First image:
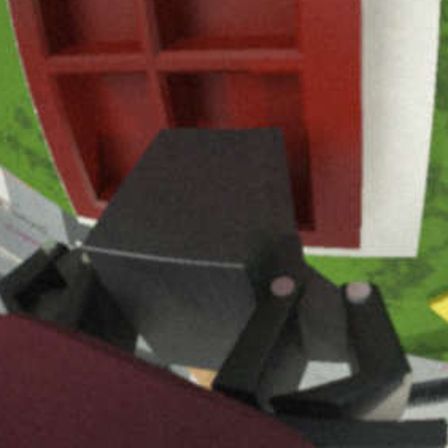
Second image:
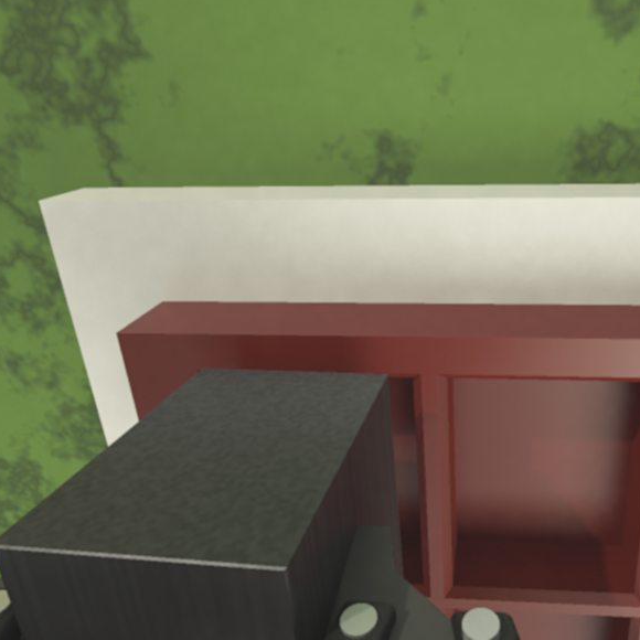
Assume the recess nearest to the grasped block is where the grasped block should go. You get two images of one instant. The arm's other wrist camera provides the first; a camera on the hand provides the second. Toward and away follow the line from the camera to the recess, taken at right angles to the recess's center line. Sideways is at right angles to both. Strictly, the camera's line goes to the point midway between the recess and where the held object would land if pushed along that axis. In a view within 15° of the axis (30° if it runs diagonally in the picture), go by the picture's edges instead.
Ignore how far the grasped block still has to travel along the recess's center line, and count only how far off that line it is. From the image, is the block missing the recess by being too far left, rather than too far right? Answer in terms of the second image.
Yes
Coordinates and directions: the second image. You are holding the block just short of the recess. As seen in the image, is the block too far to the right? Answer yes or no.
No
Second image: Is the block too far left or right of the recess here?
left
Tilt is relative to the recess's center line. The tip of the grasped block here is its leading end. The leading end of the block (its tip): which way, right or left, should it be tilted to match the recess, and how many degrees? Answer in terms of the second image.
Left, 4°
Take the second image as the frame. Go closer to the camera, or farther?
Farther.
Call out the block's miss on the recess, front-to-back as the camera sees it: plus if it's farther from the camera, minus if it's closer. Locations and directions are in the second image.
-9 mm
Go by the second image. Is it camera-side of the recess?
Yes.
